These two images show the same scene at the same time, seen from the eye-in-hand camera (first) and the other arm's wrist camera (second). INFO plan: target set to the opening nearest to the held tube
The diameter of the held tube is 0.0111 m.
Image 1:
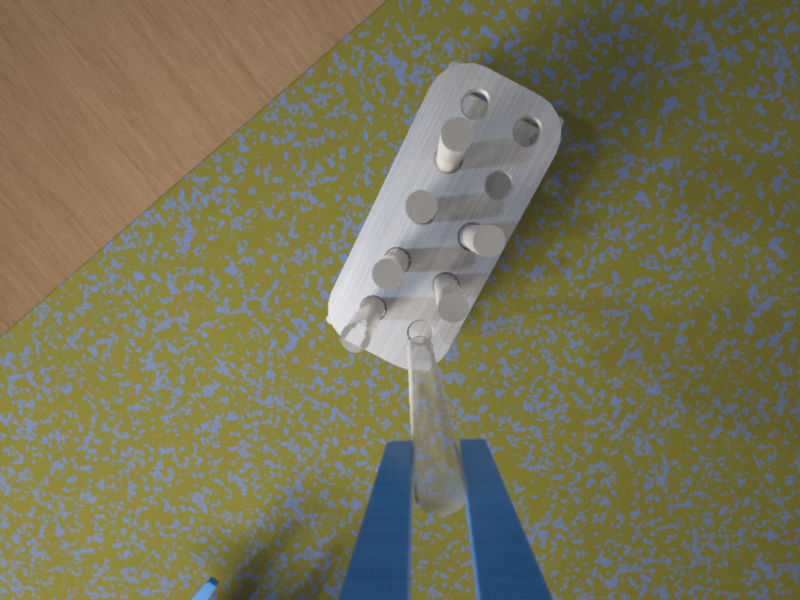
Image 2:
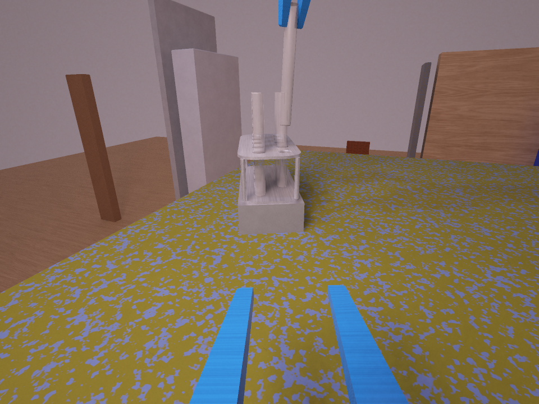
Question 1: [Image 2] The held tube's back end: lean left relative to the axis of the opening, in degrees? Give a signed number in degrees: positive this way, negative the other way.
-3.0
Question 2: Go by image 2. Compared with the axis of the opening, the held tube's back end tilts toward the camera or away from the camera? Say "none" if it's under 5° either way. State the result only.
none
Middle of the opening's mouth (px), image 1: [420, 332]
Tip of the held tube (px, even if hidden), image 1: [419, 347]
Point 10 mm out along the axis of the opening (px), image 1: [420, 338]
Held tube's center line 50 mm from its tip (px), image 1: [426, 392]
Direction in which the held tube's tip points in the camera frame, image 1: [0.00, -0.19, 0.98]
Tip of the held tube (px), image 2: [285, 125]
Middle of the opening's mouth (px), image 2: [284, 151]
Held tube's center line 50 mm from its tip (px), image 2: [288, 69]
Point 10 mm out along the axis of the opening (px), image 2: [285, 141]
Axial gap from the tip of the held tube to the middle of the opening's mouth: 26.1 mm
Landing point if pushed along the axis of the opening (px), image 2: [284, 151]
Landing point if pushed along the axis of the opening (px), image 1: [420, 332]
